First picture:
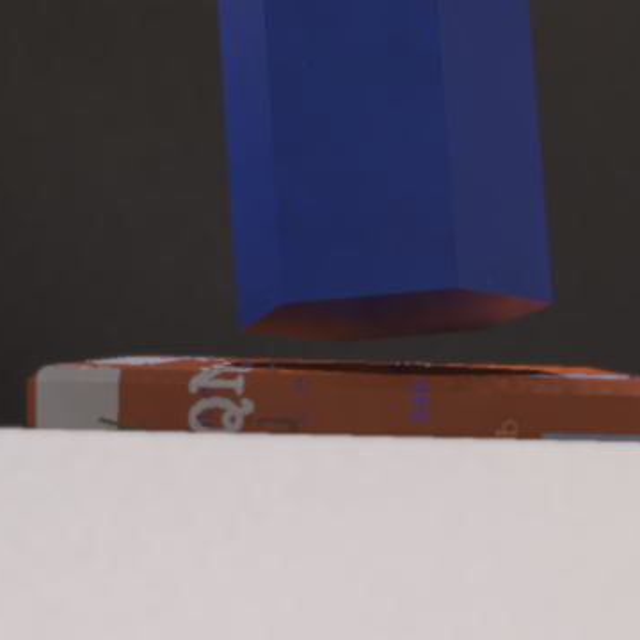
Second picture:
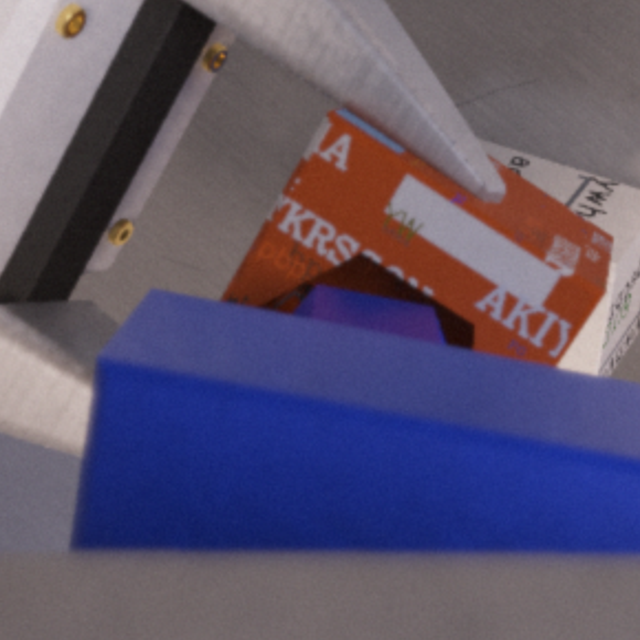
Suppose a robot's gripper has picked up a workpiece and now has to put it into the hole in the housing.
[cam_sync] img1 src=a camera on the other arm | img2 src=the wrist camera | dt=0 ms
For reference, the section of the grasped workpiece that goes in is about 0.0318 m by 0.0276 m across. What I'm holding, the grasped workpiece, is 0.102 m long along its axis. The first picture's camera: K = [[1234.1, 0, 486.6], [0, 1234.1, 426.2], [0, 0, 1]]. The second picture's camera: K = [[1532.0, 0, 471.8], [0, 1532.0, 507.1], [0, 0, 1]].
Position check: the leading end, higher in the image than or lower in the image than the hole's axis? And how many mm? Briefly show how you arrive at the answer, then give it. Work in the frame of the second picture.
Leading end at [356, 393], hole at [359, 383]
Gap along the axis ≈ 5.0 mm
Pushed straight in, it lands at [362, 385]
Its miss has a component of 2.2 px toward the bottom of the picture
Scale that way ≈ 6.92 px/mm
Offset = 2.2 / 6.92 = 0.3 mm
=> 0.3 mm lower
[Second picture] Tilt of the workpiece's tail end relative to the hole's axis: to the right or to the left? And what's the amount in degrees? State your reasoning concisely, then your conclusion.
Leading end at [356, 393]
50 mm back along its center line: [355, 499]
If it were straight, that would be at [274, 498]
The difference has a component of 79.9 px to the right
At about 9.18 px/mm, that's 79.9 / 9.18 = 8.7 mm
Its tail end leans asin(8.7 / 50) = 10° that way, so its leading end points to the left
=> 10° right
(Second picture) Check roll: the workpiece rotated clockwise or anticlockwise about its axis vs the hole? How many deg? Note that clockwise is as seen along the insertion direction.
20° anticlockwise
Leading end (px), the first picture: [394, 317]
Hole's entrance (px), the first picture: [392, 368]
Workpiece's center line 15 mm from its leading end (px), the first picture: [383, 171]
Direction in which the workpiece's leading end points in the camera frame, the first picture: [0.08, 0.99, -0.06]
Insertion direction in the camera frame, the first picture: [-0.03, 1.00, 0.07]
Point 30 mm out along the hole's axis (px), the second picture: [316, 436]
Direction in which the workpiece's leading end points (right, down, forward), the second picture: [-0.07, -0.30, 0.95]
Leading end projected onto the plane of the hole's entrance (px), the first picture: [393, 367]
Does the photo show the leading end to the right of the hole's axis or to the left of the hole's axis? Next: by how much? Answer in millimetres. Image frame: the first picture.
0.0 mm
